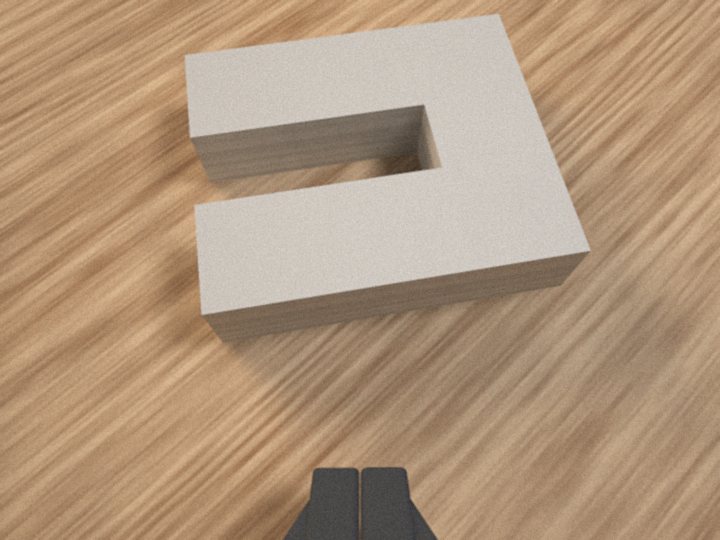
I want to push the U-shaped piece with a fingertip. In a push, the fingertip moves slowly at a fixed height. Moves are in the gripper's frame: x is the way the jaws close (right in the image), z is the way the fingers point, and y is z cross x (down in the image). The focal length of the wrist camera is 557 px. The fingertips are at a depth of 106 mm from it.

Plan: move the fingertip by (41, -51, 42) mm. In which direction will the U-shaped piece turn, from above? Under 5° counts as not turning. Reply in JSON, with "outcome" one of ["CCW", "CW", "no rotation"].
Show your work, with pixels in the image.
The push goes from (360, 499) to (529, 201).
In the image, it goes mostly up.
The center of mass is at (380, 166). Projected to the push's height, it's at (381, 156).
The push's line passes right of the center of mass.
Pushing up, right of the center of mass, turns it counterclockwise.
Answer: {"outcome": "CCW"}
